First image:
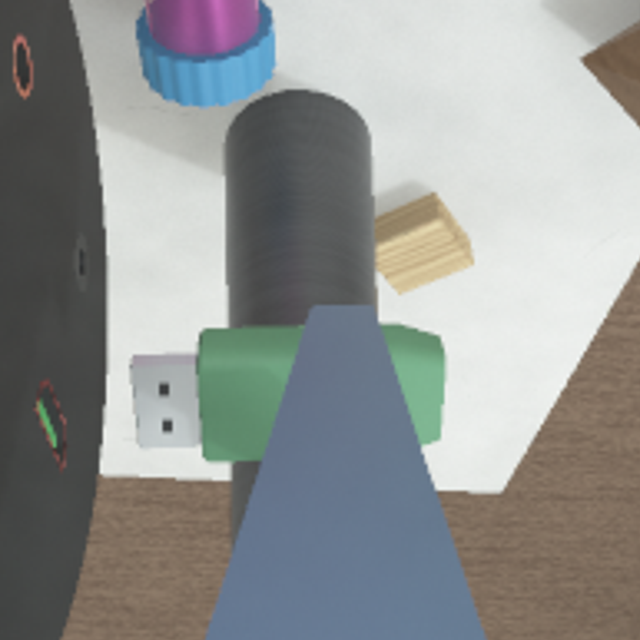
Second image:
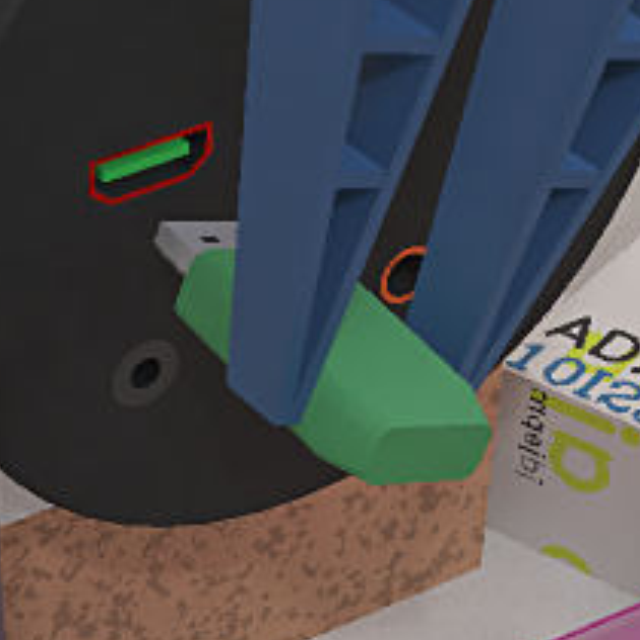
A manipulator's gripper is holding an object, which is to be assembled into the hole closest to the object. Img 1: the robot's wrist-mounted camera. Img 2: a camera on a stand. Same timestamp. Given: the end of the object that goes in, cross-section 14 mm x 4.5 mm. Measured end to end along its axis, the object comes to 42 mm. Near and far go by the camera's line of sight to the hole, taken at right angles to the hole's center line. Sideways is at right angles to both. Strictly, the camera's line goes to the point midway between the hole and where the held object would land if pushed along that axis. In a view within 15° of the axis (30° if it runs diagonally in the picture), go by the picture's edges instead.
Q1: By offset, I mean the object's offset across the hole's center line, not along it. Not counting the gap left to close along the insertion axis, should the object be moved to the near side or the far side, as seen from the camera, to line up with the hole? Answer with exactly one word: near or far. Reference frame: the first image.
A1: near

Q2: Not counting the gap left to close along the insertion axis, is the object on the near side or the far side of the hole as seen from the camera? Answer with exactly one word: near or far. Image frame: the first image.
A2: far

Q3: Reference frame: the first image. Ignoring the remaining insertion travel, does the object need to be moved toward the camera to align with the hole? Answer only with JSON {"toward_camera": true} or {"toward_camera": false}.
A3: {"toward_camera": true}

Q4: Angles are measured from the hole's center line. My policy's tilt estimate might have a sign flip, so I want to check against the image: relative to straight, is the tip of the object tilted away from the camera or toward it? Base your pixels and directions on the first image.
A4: The tip is tilted toward the camera.

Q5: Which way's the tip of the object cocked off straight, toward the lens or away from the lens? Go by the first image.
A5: Toward

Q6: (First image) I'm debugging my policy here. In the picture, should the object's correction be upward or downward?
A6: Downward

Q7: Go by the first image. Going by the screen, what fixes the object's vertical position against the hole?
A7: Bring it lower
